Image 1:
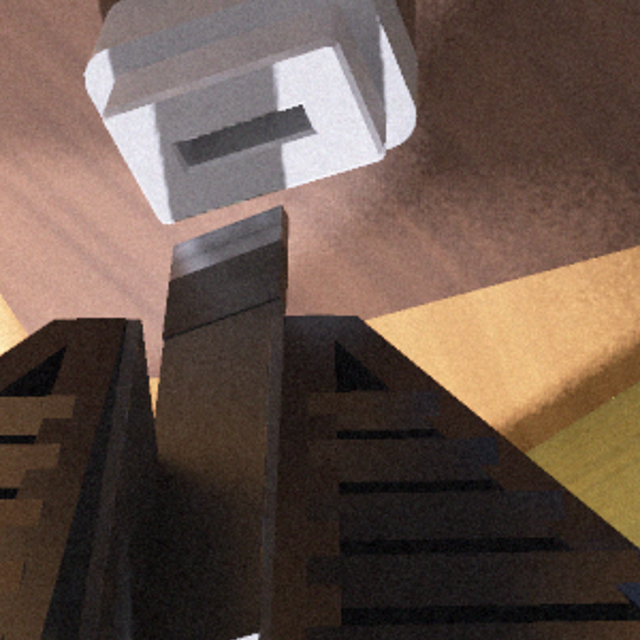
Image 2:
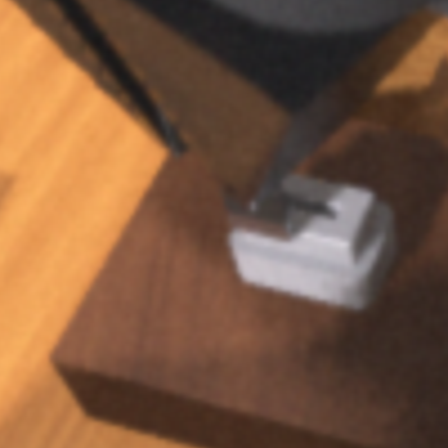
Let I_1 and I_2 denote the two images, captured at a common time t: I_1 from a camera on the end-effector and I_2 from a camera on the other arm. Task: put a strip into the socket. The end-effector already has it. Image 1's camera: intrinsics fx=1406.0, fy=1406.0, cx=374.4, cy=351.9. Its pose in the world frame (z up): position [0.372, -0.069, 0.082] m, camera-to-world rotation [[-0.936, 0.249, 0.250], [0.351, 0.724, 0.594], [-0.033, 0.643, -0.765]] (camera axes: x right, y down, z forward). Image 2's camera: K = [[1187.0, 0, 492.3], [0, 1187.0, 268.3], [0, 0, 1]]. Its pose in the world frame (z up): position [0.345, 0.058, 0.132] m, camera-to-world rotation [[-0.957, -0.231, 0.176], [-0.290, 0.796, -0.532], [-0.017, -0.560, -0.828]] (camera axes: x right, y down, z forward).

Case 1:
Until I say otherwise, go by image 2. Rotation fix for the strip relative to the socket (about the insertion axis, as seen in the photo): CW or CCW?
CW

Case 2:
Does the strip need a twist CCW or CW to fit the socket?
It needs a 2° twist CW.

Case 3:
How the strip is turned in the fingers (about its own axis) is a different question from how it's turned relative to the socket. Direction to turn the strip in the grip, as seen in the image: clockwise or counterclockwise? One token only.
clockwise

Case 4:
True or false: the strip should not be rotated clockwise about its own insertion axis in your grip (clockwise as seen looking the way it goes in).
False
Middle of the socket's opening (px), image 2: (306, 204)
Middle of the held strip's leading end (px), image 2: (262, 232)
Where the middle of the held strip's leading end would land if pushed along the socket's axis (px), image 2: (263, 234)
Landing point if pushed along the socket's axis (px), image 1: (231, 227)
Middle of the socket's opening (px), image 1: (243, 138)

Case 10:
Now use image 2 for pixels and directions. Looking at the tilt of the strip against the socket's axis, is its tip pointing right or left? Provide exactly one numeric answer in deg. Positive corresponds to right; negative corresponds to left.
-2

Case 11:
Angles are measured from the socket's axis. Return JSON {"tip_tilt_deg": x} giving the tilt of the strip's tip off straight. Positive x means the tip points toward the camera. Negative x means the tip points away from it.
{"tip_tilt_deg": -3}
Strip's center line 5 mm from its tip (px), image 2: (257, 211)
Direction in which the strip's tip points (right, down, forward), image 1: [-0.03, -0.65, 0.76]
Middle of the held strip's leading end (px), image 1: (230, 231)
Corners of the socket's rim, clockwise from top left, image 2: (278, 192), (339, 206), (334, 217), (272, 202)

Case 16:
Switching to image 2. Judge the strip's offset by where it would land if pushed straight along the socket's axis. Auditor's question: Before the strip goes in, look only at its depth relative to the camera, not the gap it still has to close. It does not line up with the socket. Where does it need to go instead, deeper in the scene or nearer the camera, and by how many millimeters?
Deeper in the scene, 3.0 mm

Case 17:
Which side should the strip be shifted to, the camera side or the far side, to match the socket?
The far side, 3.0 mm.
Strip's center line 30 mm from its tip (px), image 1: (205, 566)

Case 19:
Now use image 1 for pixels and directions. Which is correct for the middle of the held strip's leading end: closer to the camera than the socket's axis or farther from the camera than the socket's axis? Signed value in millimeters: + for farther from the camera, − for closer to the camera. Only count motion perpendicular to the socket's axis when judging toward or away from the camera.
7.2

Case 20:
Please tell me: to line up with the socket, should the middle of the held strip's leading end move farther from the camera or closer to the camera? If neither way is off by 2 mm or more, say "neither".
Closer
